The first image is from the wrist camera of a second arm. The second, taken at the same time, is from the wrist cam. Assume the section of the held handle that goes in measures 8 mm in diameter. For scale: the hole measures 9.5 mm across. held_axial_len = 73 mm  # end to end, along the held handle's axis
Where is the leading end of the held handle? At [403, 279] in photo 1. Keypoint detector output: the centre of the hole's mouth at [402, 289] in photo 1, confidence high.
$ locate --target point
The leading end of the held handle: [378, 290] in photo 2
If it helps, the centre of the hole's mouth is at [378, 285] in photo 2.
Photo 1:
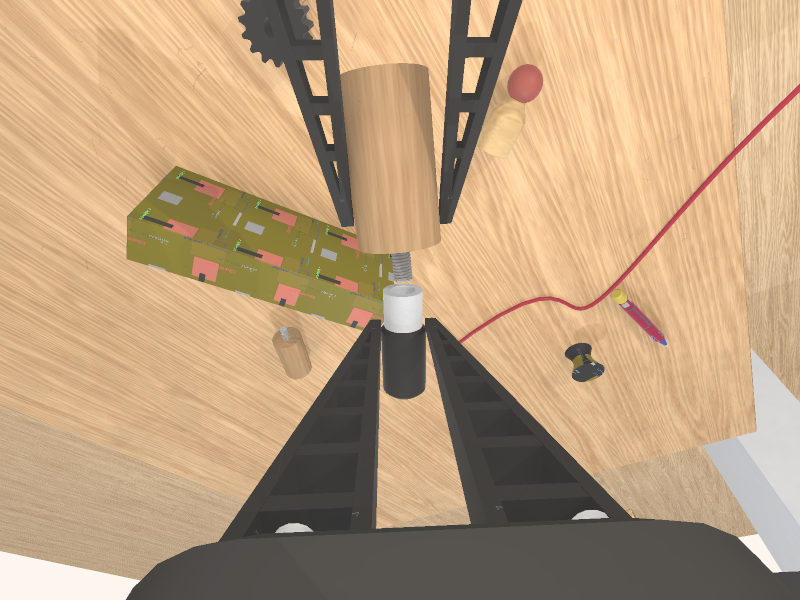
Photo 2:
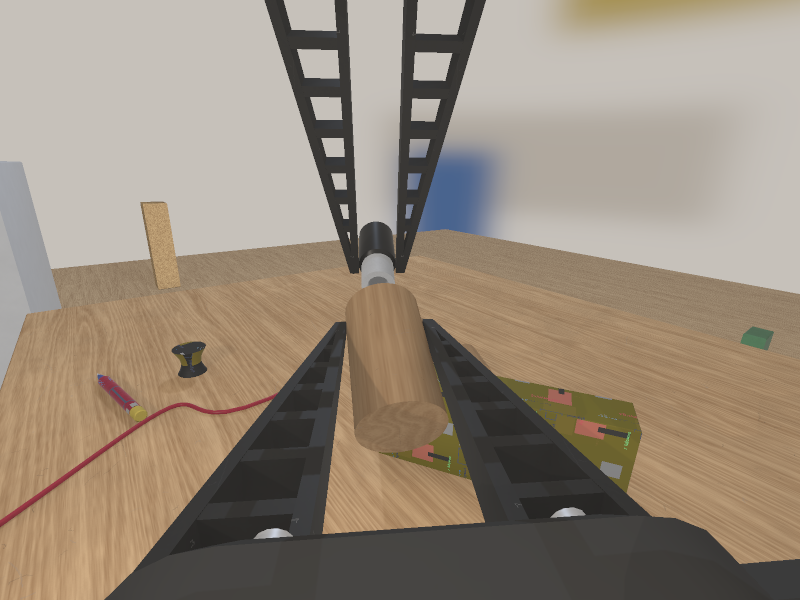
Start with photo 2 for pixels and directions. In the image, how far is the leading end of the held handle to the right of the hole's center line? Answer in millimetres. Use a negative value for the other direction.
-0.3
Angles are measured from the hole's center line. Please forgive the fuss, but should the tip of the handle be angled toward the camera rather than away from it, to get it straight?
No
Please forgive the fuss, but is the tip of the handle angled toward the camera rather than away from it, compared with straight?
Yes
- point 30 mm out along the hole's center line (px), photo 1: [401, 215]
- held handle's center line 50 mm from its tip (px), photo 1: [389, 147]
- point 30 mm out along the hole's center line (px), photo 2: [380, 327]
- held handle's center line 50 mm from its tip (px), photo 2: [392, 374]
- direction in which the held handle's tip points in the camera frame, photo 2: [-0.15, -0.66, 0.74]
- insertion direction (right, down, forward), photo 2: [-0.07, -0.64, 0.77]
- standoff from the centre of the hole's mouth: 4.6 mm
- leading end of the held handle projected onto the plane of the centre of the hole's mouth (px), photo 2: [377, 284]
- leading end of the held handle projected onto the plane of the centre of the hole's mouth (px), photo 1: [403, 290]
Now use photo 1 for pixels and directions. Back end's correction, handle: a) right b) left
a
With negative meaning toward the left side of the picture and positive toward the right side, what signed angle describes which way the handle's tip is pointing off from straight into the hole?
+5°
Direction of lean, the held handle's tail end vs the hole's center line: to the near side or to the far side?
far side
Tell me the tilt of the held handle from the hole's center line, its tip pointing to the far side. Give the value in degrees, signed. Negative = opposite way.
-2
